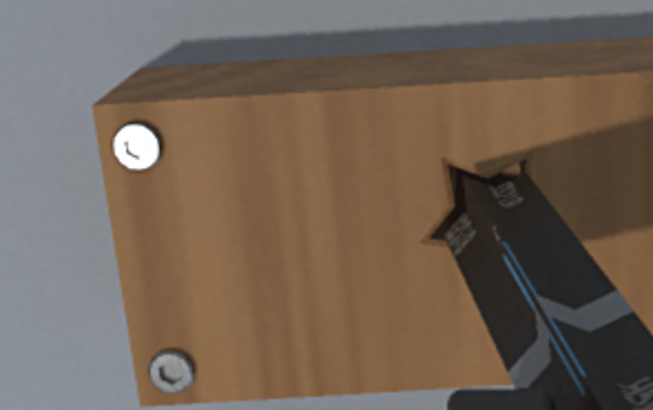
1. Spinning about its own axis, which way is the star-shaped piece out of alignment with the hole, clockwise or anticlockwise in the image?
It's out clockwise.
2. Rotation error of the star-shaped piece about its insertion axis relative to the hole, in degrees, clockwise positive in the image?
+3.0
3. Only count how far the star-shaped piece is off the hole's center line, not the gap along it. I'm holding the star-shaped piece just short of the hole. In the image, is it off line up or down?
up
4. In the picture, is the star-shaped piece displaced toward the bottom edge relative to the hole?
No
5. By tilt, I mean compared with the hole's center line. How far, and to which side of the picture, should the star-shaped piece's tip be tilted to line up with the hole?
7.7° to the right
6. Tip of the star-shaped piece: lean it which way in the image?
Right
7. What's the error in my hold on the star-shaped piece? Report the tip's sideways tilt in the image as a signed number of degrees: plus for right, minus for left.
-7.7°
